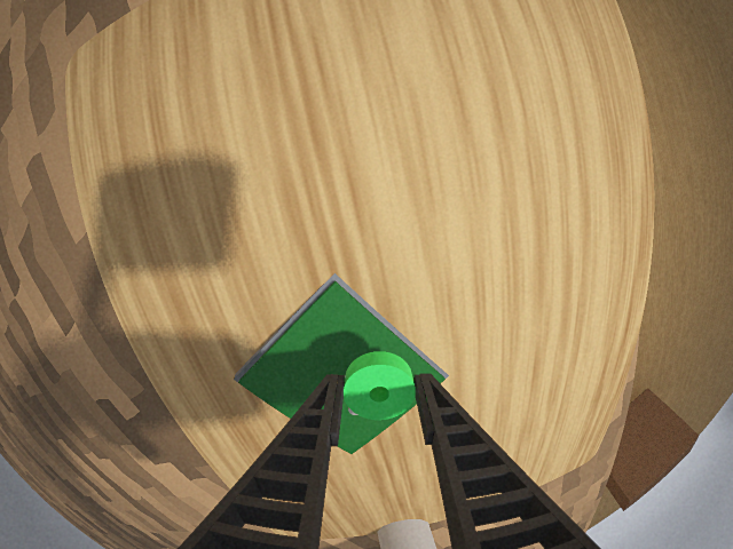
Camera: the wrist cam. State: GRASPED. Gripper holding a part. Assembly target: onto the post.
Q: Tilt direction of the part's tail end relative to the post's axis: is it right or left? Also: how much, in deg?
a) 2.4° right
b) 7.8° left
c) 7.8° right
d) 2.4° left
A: b

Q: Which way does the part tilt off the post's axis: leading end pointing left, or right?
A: right

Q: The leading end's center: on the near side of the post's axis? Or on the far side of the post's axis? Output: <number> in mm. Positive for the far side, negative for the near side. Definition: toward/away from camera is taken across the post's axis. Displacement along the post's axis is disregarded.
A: -14.6

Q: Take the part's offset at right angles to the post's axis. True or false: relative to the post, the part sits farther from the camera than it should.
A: False

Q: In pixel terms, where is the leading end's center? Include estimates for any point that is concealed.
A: (378, 379)

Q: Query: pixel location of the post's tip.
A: (356, 409)

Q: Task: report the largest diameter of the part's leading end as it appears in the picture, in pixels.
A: 67 px

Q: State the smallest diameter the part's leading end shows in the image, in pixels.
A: 53 px

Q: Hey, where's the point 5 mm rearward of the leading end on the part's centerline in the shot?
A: (379, 387)

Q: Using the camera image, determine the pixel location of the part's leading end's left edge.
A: (345, 383)

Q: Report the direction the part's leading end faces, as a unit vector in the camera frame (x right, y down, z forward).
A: [0.01, -0.26, 0.96]

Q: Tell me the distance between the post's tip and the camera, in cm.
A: 13.1 cm

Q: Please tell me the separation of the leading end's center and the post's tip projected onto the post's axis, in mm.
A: 1.9 mm

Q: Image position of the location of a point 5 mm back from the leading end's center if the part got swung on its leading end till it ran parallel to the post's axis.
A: (380, 386)
